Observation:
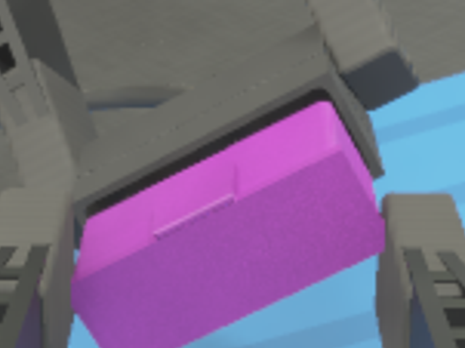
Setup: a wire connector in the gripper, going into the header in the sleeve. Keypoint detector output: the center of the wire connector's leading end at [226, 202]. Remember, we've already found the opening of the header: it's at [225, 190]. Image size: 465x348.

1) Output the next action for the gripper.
It's lined up and straight, so push it straight in.

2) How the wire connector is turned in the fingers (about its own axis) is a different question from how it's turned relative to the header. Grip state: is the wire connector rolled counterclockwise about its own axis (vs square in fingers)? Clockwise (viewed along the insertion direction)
Yes

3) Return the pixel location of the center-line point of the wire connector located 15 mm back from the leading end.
[226, 250]

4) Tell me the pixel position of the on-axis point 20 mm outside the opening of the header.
[225, 252]

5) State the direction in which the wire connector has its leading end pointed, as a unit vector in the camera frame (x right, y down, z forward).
[0.02, -0.43, 0.90]

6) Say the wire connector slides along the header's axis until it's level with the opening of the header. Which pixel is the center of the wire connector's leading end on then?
[226, 189]
